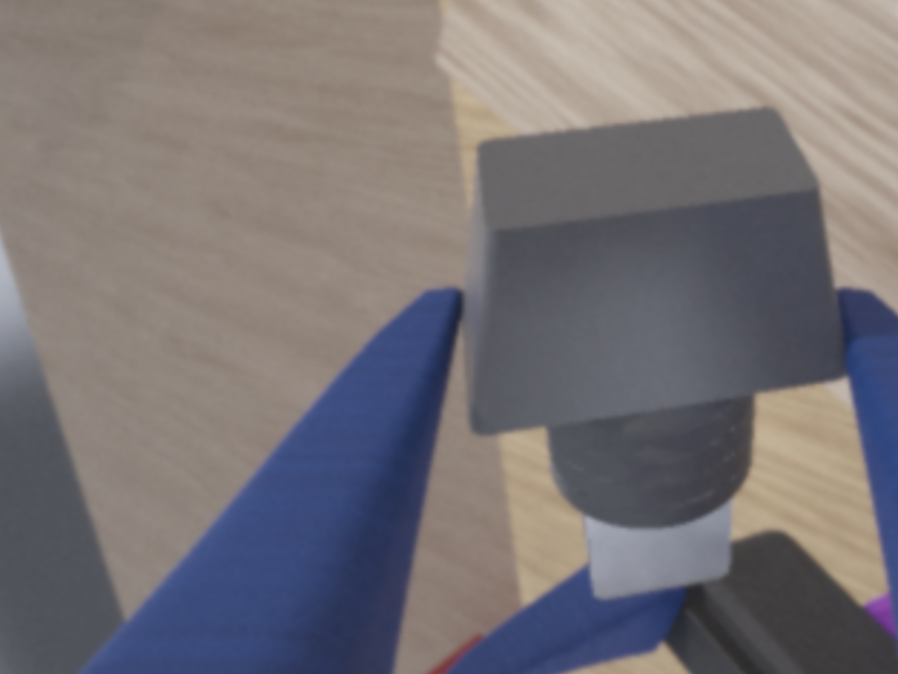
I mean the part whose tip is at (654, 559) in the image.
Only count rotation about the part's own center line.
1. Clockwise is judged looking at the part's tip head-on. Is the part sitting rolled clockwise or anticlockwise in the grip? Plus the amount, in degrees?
11° clockwise
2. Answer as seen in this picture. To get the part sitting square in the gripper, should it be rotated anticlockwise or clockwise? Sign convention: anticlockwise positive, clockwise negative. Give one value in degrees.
-11
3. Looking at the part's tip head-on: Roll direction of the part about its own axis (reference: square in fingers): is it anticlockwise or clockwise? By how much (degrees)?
11° clockwise
